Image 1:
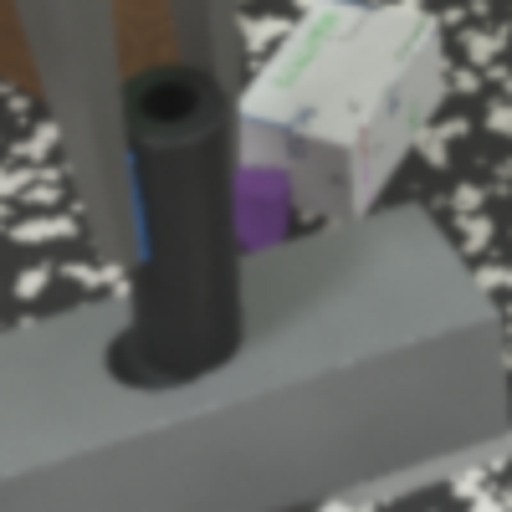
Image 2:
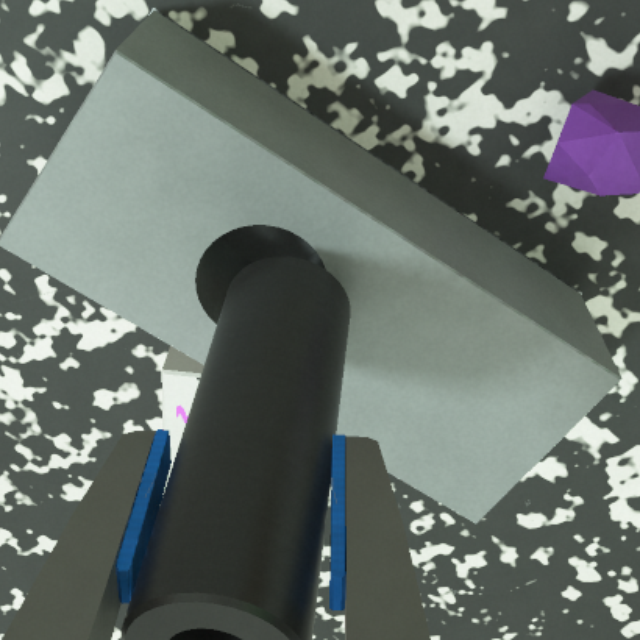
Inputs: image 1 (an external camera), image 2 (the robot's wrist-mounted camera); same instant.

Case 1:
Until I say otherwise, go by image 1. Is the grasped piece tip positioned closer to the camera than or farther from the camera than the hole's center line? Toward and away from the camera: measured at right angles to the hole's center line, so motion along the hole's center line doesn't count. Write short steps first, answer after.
Image 1: tip at [188, 335], hole at [162, 352]
Image 2: tip at [288, 307], hole at [261, 285]
Let g be the gap along the axis, d the offset away from image 1's camera, and s the offset to the right in image 1
s ≈ 5.1 mm
In image 1 it looks 2.1 mm out along the axis: 0.78 g + 0.62 d = 2.1
In image 2 it looks 2.8 mm out along the axis: 0.5 g - 0.69 d + 0.53 s = 2.8
Solving: g = 1.8 mm, d = 1.1 mm
=> Farther
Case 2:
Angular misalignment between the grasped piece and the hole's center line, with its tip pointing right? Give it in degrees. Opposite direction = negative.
-3
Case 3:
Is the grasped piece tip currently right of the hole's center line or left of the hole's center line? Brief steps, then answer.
Tip at [188, 335], hole at [162, 352]
Gap along the axis ≈ 1.8 mm
Pushed straight in, it lands at [189, 343]
Its miss has a component of 28.2 px right
Scale that way ≈ 5.55 px/mm
Offset = 28.2 / 5.55 = 5.1 mm
=> Right
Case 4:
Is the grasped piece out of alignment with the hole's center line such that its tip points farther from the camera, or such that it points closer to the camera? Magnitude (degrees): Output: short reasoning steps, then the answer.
If it were straight, the grasped piece would be seen about 52° from end-on
It's seen about 43° from end-on
Its back end leans 52 - 43 = 9° closer to the camera, so its tip points farther from the camera
=> Farther, 9 degrees
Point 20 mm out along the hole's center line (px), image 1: [147, 263]
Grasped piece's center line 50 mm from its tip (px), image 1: [171, 133]
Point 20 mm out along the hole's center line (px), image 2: [249, 356]
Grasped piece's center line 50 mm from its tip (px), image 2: [226, 595]
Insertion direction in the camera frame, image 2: [0.03, -0.38, 0.93]
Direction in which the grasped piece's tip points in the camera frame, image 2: [0.11, -0.50, 0.86]
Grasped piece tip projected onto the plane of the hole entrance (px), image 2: [288, 301]
